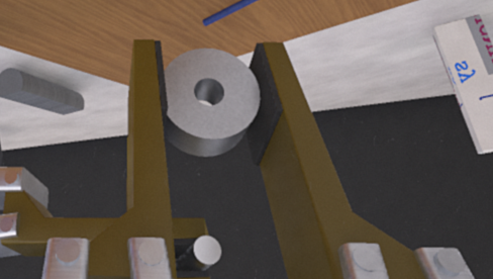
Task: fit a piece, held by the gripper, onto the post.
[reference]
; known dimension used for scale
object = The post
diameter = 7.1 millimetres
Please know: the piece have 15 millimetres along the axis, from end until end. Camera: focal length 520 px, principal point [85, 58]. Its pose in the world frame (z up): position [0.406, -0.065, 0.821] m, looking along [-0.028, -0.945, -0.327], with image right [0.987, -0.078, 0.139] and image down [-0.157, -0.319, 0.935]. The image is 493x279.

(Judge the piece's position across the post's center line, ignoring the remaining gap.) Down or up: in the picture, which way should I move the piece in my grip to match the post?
down
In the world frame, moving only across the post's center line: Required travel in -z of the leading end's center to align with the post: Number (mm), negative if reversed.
-34.3
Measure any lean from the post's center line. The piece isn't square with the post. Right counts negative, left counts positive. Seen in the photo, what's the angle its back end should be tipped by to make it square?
-5°
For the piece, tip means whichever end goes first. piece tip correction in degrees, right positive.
-5
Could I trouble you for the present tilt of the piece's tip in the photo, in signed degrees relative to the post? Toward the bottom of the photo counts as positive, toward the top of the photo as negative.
-3°
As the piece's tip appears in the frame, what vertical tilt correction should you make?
Tip tilted down
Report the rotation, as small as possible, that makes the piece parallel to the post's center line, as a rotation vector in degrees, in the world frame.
[-2, -1, -5]
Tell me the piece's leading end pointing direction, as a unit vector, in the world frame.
[-0.03, -0.99, 0.15]
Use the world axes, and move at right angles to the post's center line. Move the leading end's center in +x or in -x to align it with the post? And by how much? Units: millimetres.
-x, 5.2 mm
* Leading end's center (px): [201, 113]
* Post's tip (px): [207, 249]
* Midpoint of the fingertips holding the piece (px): [201, 70]
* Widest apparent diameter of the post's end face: 30 px
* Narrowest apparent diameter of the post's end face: 26 px
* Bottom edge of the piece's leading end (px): [206, 156]
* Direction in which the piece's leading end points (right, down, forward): [0.07, 0.46, 0.88]
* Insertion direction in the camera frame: [-0.01, 0.50, 0.86]
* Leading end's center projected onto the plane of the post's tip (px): [196, 123]
